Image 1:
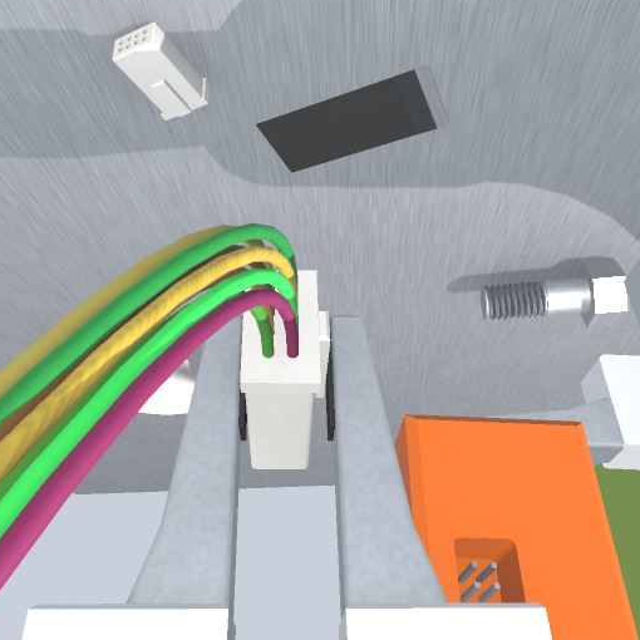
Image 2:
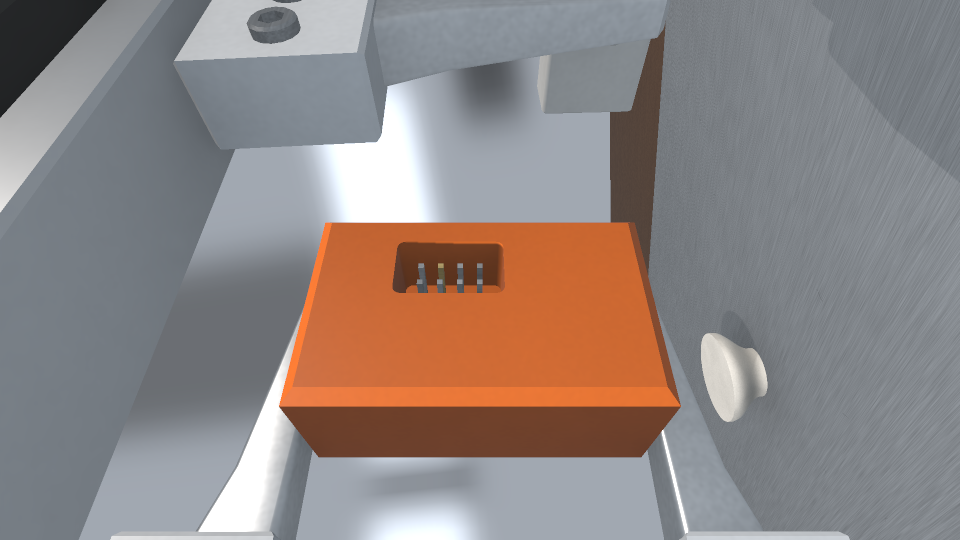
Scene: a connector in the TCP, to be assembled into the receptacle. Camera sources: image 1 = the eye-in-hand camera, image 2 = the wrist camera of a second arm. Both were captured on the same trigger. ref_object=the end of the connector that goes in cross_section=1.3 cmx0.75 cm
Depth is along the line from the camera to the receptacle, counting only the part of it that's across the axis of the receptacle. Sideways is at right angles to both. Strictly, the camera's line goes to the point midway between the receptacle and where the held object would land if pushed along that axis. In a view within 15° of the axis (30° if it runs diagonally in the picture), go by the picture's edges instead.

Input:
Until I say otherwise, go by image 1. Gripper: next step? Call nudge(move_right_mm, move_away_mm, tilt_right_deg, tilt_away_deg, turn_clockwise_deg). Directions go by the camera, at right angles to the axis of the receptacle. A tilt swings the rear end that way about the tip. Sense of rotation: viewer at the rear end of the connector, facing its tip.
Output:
nudge(32.4, -7.3, 0, 0, 2)
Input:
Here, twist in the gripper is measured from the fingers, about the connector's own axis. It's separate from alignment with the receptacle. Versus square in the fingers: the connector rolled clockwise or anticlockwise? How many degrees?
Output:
0°
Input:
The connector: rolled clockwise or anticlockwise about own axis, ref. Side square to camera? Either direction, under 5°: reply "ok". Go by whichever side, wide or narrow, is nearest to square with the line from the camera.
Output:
ok
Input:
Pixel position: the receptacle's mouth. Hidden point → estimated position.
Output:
(491, 593)
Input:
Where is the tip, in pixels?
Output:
(280, 424)
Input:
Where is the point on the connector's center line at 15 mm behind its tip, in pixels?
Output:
(280, 366)
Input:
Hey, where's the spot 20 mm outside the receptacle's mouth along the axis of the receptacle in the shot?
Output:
(545, 545)
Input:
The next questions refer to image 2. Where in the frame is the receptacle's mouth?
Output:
(449, 266)
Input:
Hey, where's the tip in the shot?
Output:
(582, 98)
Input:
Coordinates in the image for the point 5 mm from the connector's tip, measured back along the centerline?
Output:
(588, 67)
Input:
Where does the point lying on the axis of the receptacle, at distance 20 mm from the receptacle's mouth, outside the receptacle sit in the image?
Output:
(439, 133)
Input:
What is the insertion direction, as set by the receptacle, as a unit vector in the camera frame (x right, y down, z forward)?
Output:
[0.00, 0.61, 0.79]
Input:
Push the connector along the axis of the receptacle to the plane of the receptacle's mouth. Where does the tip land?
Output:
(577, 129)
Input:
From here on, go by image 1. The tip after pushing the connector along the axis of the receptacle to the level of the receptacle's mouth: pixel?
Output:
(280, 441)
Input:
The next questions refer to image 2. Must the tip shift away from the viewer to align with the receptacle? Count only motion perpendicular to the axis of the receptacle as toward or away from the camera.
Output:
No
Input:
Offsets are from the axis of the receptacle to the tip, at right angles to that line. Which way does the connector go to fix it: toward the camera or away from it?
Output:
Toward the camera, 29.1 mm.
